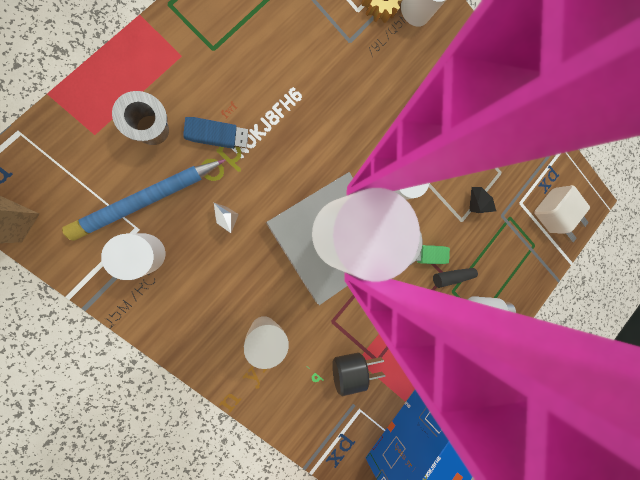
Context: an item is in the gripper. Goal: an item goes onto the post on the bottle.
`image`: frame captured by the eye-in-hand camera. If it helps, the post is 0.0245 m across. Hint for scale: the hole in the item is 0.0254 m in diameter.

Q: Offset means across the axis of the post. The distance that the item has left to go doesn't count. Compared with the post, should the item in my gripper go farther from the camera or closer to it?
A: It should go farther from the camera.

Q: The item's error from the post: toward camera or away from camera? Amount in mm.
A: Toward camera, 28 mm.

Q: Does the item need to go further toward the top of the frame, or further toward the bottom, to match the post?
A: Further toward the bottom

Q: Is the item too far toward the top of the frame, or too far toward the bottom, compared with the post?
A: Too far toward the top
